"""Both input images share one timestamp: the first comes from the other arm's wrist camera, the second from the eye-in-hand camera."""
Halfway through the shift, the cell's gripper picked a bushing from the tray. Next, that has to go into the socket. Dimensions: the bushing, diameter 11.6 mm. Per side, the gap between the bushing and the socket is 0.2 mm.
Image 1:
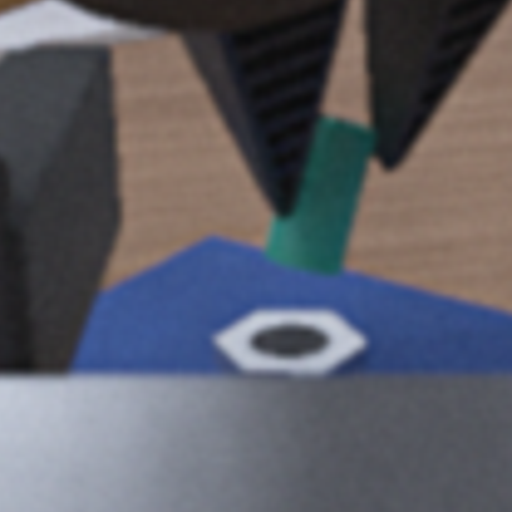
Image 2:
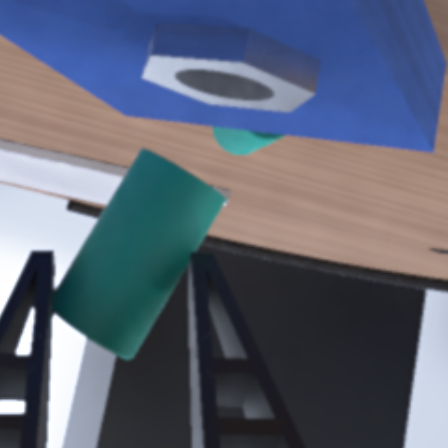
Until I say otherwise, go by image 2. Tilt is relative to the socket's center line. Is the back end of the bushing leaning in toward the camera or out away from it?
away
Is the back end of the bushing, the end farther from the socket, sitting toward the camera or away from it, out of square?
Away from it
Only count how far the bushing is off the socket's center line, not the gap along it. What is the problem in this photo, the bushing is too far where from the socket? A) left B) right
A
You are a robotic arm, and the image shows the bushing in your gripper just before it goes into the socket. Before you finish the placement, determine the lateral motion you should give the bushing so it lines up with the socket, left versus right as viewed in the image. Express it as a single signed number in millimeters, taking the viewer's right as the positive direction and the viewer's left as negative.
+3 mm
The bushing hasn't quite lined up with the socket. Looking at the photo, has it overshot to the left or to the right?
It has overshot to the left.
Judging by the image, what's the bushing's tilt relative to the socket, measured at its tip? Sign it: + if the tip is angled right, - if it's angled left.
19°
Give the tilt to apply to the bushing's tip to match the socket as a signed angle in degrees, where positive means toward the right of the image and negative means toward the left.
-19°
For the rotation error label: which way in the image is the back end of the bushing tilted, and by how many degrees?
Left, 19°
